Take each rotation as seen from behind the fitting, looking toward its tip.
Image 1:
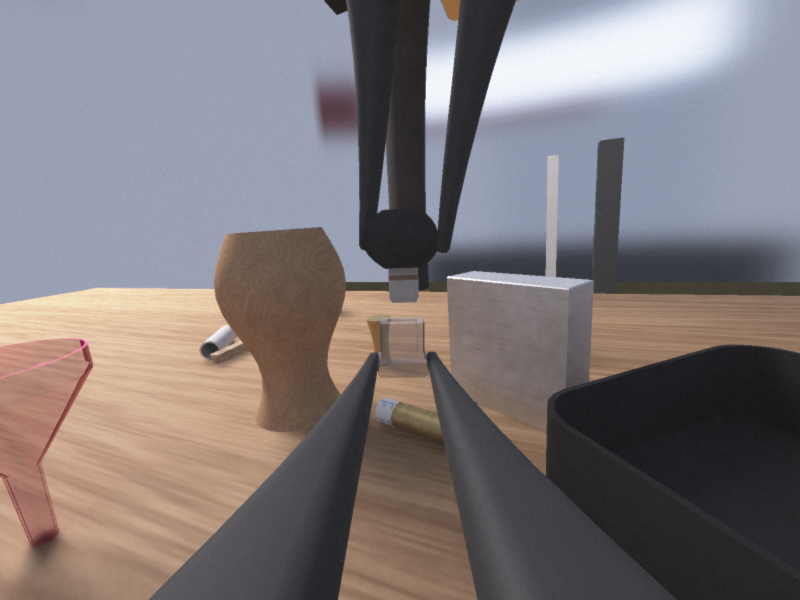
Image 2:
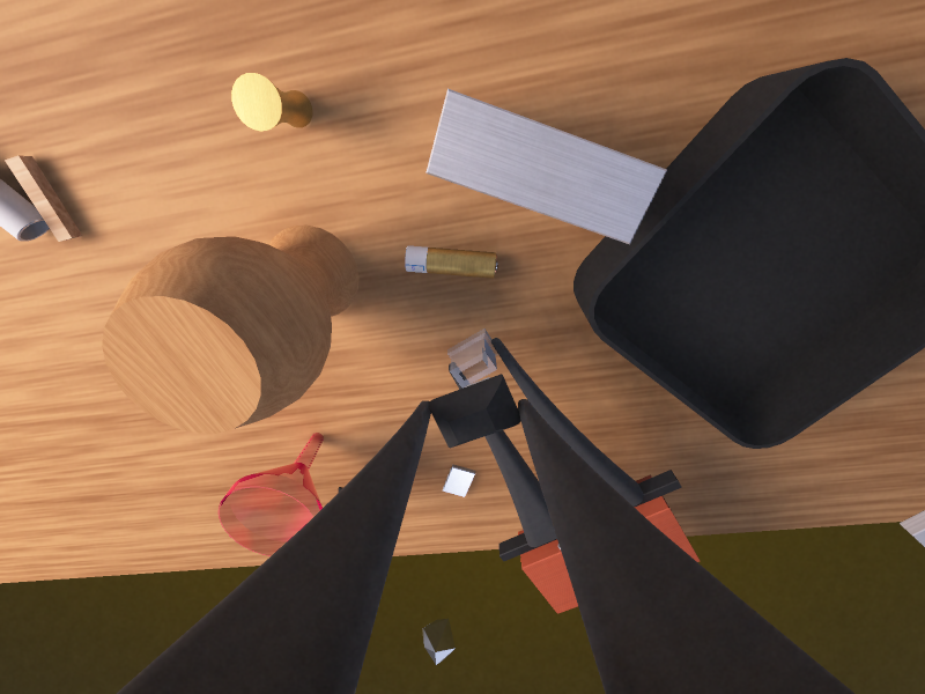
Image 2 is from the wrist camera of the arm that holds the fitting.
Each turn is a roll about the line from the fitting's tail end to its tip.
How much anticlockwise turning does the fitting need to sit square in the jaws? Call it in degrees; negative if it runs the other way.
-22.7

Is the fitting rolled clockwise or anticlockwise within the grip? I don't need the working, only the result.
anticlockwise
